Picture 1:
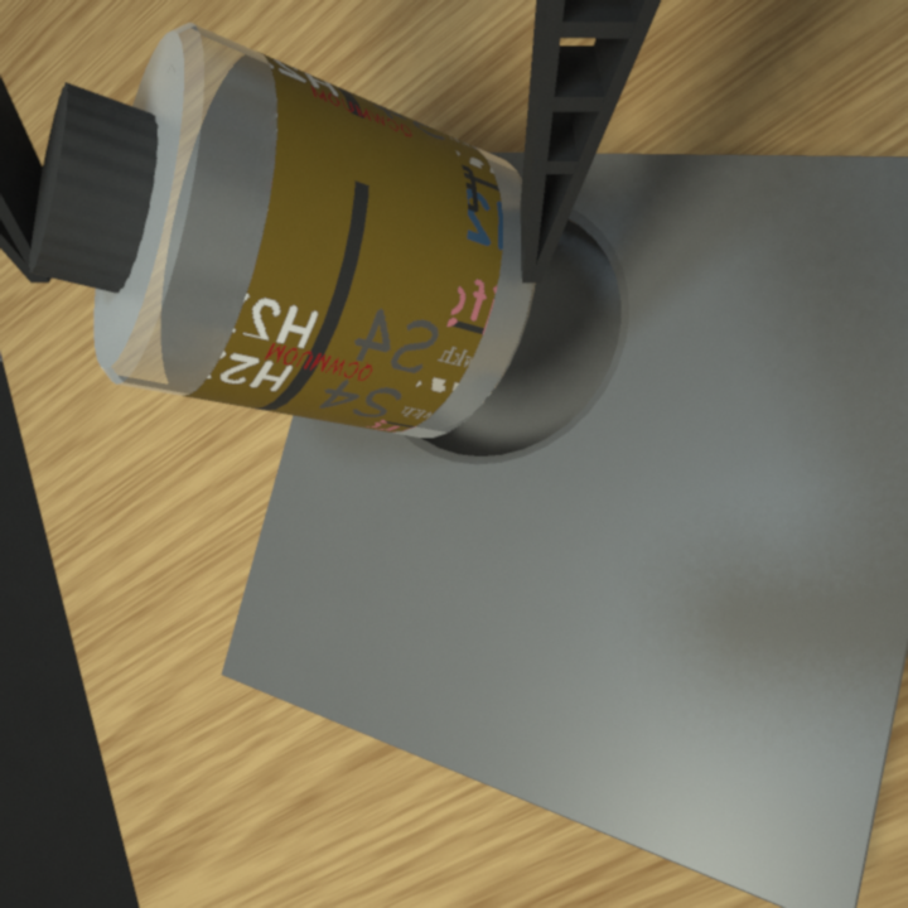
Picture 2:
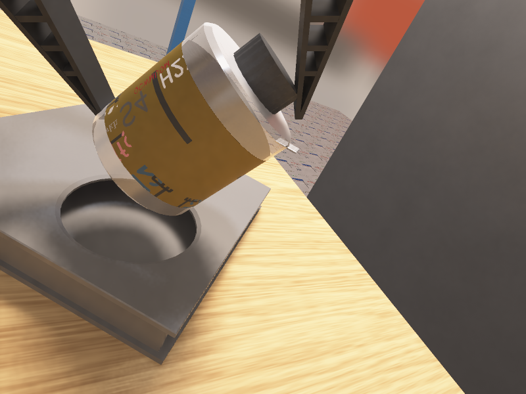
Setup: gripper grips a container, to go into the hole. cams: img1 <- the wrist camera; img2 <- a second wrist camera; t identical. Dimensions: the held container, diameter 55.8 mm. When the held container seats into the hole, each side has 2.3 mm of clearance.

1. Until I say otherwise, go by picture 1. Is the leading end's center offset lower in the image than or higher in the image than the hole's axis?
Lower
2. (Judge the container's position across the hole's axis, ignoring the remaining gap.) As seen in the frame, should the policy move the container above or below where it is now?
Above
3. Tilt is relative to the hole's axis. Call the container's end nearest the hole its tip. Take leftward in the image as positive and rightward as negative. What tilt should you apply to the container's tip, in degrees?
31°
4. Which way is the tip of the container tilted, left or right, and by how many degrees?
Right, 31 degrees
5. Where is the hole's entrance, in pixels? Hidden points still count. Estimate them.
[488, 326]
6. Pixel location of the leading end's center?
[451, 300]
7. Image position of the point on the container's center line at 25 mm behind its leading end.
[337, 266]
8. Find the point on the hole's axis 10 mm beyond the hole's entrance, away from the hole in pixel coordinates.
[471, 310]
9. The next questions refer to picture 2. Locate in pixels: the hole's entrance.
[136, 212]
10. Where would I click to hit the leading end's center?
[147, 162]
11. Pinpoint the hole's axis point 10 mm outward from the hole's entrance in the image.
[141, 196]
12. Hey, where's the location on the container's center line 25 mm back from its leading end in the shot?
[188, 132]
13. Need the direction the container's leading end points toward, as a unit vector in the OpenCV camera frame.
[-0.82, 0.49, 0.29]
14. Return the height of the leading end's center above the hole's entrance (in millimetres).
26
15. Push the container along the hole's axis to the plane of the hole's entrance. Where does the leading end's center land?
[133, 206]
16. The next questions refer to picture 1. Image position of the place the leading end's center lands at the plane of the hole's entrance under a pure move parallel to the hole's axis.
[499, 341]
